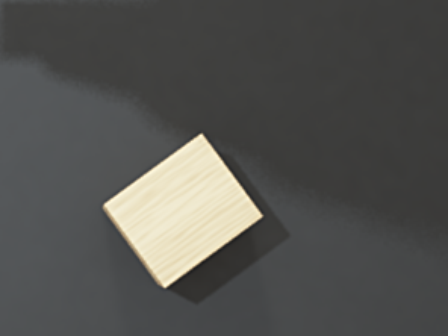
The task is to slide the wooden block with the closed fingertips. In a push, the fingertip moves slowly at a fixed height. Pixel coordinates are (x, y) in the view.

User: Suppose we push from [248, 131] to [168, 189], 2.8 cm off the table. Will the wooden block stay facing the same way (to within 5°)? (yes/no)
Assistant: no
